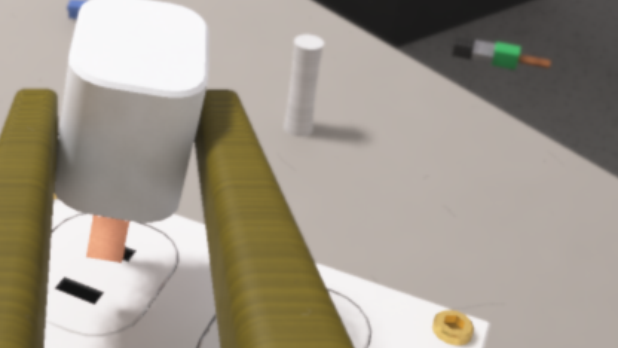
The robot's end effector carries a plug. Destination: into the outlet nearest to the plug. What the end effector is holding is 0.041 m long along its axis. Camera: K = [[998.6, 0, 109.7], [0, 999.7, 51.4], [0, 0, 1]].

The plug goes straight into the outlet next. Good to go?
No. Tilt the plug's back end 7.1° left and 3.5° away from the camera, pivoting on its bottom. Turn it 23.4° clockwise, as seen from its back end. Shift the plug 2 mm left and 1 mm away from the camera. Then guide it straight in.
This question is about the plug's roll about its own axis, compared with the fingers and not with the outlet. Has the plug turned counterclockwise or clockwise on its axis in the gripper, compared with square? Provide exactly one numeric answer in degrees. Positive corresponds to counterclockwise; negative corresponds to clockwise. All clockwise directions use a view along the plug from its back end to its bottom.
-5.4
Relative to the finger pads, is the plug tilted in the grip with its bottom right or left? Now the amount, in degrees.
Left, 7.1°
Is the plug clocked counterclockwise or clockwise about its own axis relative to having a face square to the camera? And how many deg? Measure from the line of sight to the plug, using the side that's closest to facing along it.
Counterclockwise, 1.9°
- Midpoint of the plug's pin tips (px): (107, 233)
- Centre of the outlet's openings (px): (96, 269)
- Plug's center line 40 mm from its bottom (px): (141, 46)
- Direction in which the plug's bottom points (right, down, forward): [-0.13, 0.83, 0.54]
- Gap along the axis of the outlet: 9 mm
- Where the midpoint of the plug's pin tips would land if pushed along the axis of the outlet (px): (106, 273)
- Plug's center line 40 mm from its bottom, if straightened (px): (109, 37)
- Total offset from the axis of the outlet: 2 mm
